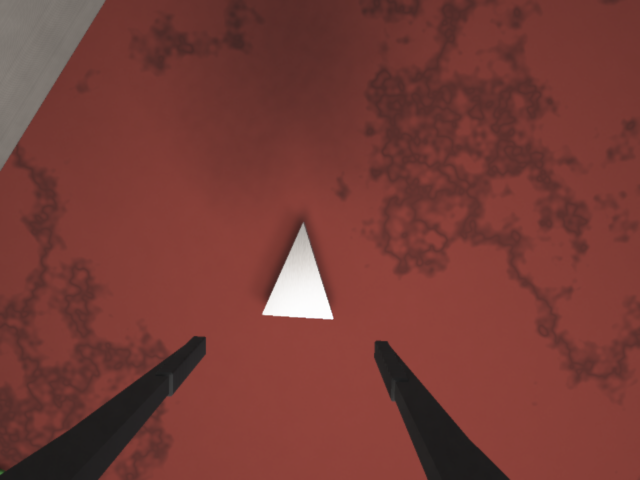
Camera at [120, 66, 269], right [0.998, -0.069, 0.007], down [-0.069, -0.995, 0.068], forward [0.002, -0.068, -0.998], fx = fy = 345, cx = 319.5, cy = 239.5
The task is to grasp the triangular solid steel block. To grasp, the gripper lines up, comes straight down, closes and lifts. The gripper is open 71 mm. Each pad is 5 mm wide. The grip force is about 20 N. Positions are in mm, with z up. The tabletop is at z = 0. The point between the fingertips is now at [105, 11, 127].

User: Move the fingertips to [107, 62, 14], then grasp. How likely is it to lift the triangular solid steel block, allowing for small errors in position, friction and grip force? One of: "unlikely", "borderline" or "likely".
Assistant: borderline

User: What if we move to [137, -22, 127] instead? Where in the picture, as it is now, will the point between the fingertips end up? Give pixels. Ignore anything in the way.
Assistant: [371, 418]

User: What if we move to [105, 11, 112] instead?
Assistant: [292, 335]

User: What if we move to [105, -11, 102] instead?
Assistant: [297, 372]

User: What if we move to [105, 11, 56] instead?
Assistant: [299, 304]
